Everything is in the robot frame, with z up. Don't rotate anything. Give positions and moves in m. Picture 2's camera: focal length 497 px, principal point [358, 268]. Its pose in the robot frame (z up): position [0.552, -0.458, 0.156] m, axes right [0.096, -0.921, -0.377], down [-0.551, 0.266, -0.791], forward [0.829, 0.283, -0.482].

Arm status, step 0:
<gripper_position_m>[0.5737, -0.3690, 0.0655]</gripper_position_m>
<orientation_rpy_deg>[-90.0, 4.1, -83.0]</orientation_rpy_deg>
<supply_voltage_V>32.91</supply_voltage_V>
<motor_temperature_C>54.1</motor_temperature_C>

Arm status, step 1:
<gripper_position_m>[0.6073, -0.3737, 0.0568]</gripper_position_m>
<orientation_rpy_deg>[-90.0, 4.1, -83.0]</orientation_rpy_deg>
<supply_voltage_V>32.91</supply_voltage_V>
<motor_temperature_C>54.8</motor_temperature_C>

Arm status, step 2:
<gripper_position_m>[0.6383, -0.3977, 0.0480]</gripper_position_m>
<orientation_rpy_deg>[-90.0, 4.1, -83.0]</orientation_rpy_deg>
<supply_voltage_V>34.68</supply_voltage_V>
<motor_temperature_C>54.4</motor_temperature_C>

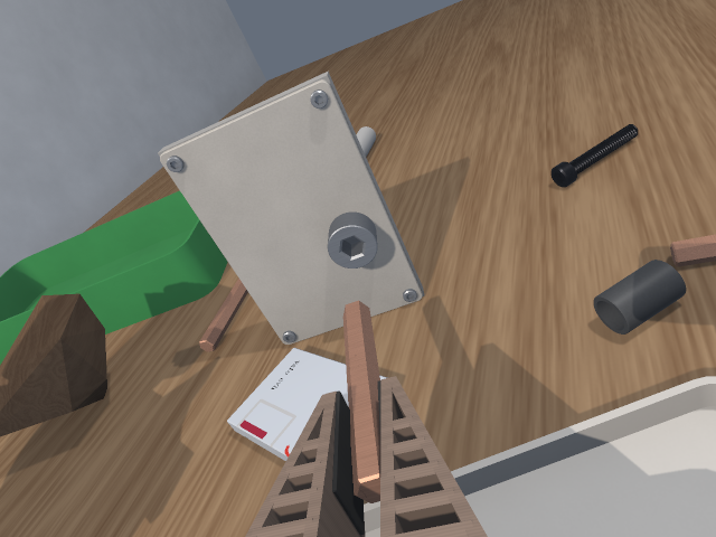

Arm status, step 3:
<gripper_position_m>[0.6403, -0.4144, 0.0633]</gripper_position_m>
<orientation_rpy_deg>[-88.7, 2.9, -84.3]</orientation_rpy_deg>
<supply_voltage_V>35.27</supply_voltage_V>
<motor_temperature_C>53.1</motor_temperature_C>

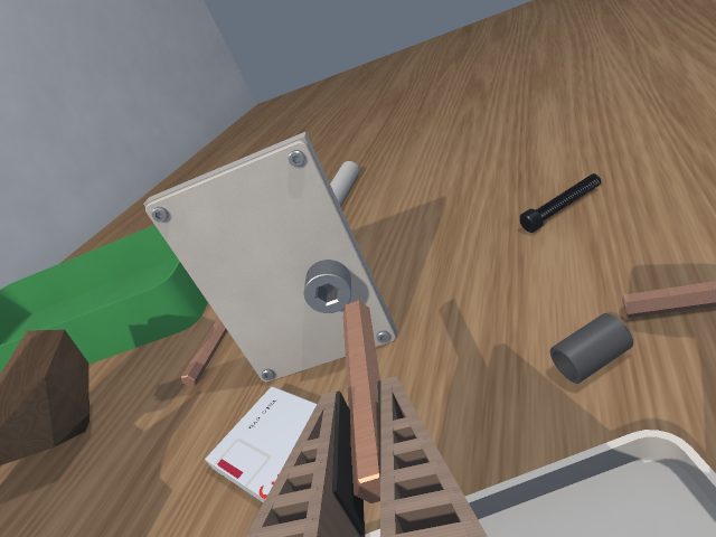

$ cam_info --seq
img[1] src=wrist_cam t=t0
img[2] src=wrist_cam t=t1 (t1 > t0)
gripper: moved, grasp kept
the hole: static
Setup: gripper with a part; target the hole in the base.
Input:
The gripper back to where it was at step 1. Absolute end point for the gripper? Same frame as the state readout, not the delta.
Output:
[0.6073, -0.3737, 0.0568]
